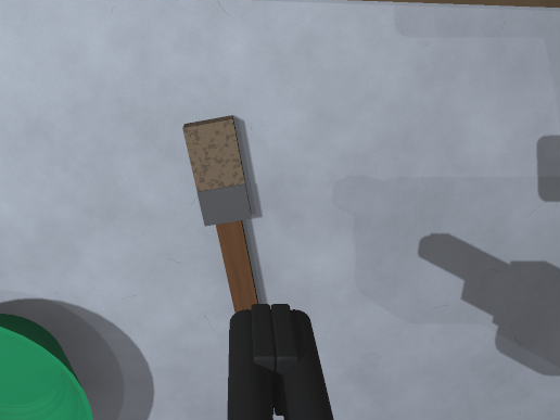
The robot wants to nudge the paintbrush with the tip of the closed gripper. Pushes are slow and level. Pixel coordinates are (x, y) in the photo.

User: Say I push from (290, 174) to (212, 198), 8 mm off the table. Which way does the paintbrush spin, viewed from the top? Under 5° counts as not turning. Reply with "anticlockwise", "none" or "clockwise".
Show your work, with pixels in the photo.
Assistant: In the photo, it goes mostly left.
The center of mass is at (229, 224).
The push's line passes above the center of mass.
Pushing left, above the center of mass, turns it counterclockwise.
Answer: anticlockwise
